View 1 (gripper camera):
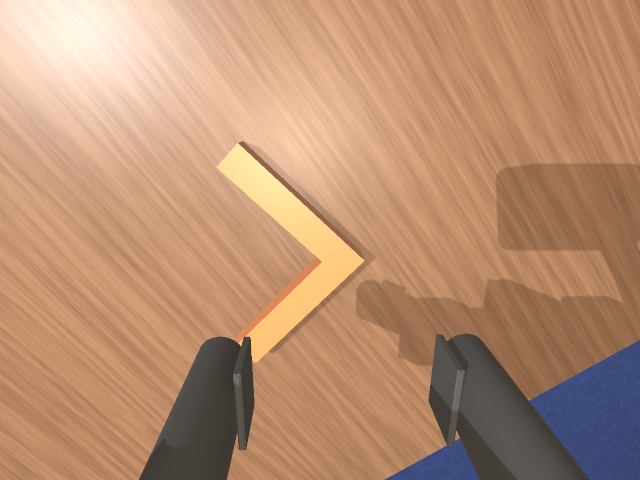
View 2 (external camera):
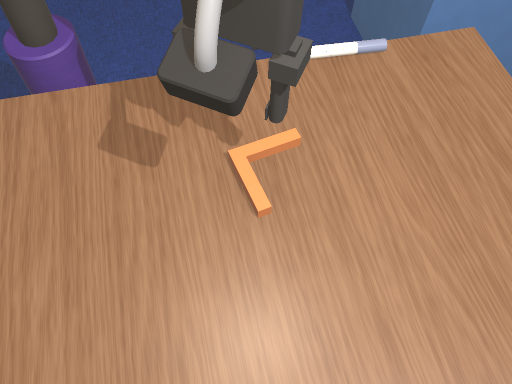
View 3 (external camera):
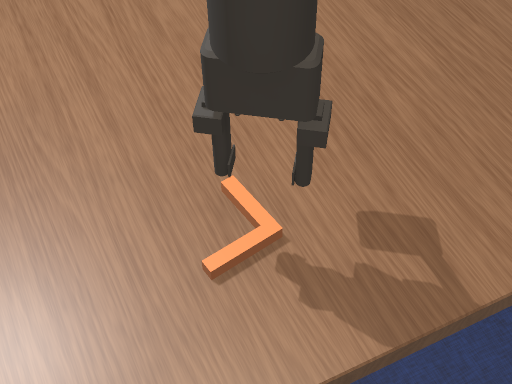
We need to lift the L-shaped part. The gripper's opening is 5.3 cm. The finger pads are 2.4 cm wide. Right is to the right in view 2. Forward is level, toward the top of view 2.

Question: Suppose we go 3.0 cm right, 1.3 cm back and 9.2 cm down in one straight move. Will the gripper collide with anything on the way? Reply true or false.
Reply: true
